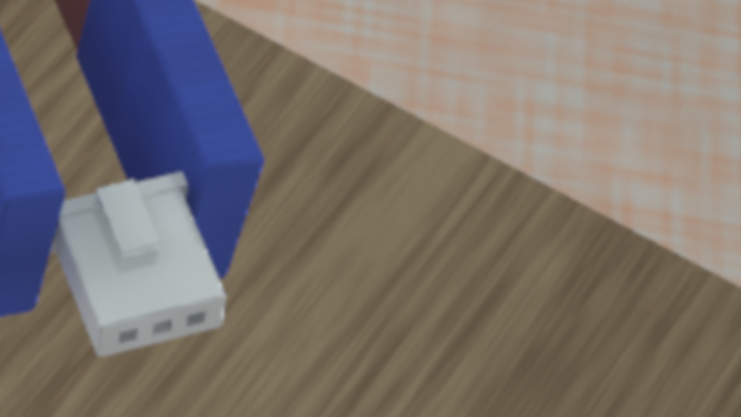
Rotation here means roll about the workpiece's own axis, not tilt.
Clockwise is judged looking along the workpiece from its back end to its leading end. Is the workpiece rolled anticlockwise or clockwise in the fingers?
clockwise

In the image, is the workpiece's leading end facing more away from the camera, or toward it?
toward
